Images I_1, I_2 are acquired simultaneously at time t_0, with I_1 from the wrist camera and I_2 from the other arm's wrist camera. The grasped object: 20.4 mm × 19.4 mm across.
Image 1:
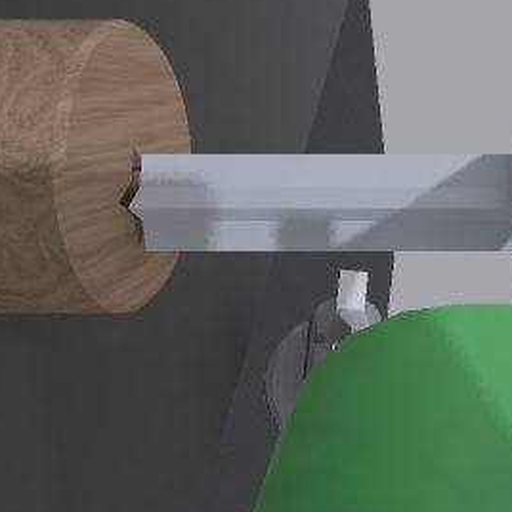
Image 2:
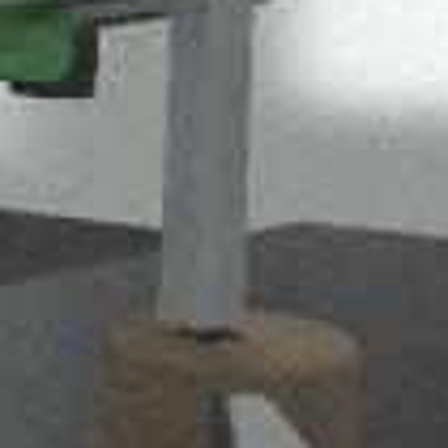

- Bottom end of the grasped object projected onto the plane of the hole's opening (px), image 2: x=201, y=332
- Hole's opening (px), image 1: x=143, y=195
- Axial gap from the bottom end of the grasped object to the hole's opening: 3 mm
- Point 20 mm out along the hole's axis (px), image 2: x=212, y=249
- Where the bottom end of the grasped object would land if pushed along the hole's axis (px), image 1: x=138, y=201
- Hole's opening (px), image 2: x=209, y=334
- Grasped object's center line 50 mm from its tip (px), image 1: x=387, y=201
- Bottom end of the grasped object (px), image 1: x=150, y=201
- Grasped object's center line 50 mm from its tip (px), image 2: x=209, y=113
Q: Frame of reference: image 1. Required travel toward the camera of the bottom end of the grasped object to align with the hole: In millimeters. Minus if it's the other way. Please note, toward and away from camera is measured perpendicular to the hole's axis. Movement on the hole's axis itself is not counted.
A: -2
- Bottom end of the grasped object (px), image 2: x=201, y=321
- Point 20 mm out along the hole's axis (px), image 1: x=236, y=195
